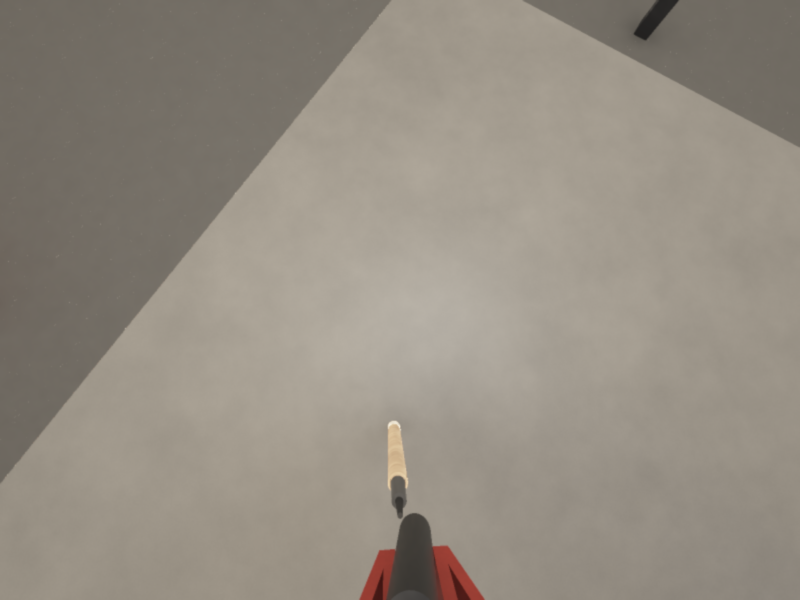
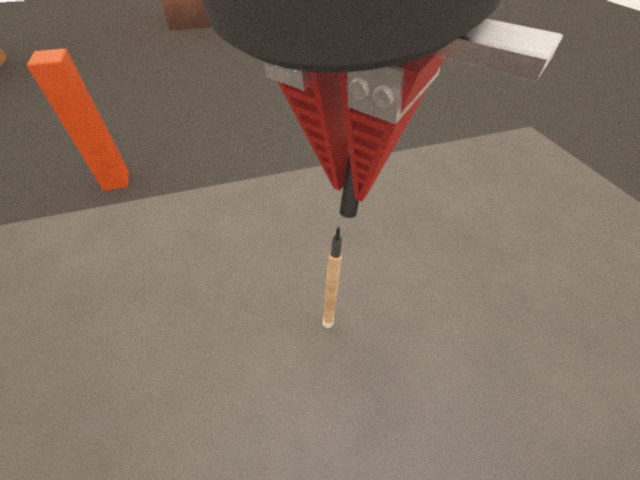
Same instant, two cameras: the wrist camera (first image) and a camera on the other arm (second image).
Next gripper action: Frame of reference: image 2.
Swing the held pen cap's back end 14° closer to the camera, pivoting on its leading end. Move the held pen cap 4.2 mm left and 0.6 mm farther from the camera. Then slide it straight on.
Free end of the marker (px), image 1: (400, 515)
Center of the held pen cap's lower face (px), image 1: (415, 531)
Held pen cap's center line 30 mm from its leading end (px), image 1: (413, 585)
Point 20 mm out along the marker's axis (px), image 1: (403, 558)
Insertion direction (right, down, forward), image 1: [-0.03, 0.17, 0.99]
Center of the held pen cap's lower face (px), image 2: (347, 213)
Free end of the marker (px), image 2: (338, 227)
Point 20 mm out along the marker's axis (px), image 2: (341, 200)
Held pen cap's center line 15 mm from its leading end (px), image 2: (352, 188)
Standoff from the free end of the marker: 11.8 mm
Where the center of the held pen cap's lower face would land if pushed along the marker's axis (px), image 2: (345, 229)
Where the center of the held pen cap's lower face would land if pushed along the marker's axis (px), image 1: (411, 509)

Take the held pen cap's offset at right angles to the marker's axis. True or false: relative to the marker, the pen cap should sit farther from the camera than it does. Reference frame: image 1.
True

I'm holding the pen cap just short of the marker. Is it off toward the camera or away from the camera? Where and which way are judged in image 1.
It's off toward the camera.
